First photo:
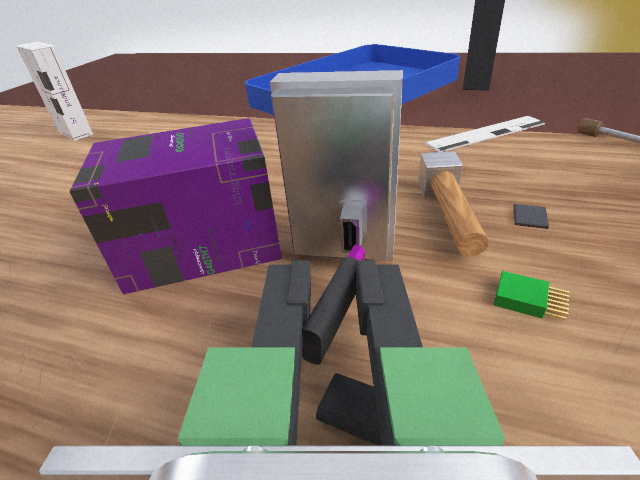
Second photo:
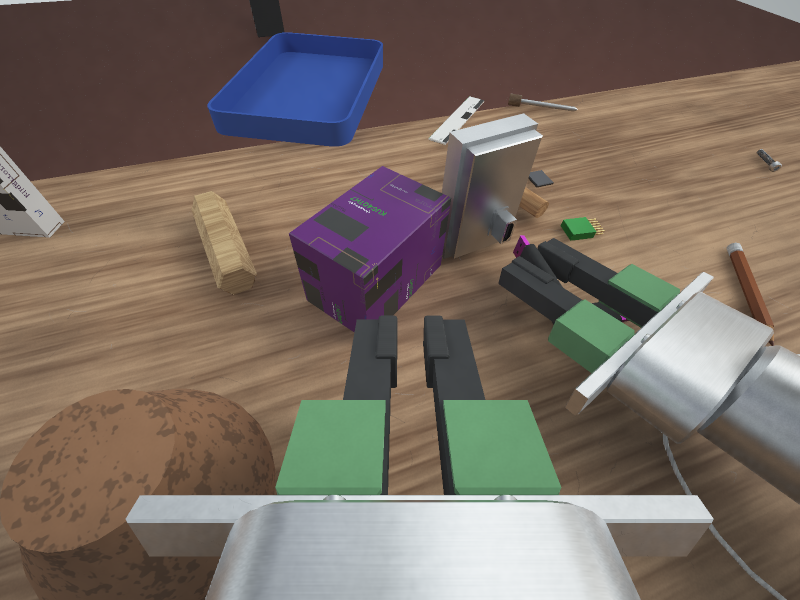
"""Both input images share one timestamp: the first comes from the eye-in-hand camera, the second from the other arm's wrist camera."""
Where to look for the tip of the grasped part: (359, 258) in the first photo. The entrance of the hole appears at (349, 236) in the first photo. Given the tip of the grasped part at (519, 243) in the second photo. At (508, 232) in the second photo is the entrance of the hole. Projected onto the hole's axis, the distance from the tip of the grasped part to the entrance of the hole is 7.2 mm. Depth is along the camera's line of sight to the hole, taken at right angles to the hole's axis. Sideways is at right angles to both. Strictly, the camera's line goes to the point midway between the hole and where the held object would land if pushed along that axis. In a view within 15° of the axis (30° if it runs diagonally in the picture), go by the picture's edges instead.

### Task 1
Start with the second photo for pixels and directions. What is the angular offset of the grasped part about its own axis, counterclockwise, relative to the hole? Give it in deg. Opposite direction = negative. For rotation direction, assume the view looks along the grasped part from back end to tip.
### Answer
-4

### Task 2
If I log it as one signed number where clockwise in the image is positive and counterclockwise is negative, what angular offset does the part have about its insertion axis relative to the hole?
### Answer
4°

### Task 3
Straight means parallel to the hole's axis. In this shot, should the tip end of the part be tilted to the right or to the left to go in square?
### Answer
It should be tilted to the left.

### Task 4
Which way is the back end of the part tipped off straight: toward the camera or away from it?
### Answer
The back end is tipped toward the camera.

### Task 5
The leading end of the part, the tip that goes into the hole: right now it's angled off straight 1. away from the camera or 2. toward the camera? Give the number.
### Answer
1

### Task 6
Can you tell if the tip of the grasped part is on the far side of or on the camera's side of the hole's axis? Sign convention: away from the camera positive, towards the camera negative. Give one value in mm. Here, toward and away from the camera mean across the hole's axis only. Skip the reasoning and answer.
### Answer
7.2

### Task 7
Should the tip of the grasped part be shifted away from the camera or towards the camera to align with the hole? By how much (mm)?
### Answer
7.2 mm towards

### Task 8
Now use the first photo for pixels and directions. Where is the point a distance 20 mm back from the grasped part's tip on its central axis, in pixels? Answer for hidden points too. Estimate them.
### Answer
(341, 291)

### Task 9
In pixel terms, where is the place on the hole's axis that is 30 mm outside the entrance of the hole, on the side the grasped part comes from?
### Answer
(338, 287)

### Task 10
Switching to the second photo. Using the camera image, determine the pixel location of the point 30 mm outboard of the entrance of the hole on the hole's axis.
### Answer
(539, 263)

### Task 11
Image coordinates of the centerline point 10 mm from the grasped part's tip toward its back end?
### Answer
(526, 254)

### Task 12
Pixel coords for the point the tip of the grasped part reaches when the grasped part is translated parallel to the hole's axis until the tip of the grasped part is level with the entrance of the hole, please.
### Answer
(512, 236)

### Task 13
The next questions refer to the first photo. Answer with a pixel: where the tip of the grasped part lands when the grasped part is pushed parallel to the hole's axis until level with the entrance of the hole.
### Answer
(361, 247)

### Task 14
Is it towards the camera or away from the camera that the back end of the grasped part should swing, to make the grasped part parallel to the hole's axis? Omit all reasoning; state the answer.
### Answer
Towards

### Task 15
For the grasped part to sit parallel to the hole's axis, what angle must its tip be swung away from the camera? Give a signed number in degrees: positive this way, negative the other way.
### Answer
2
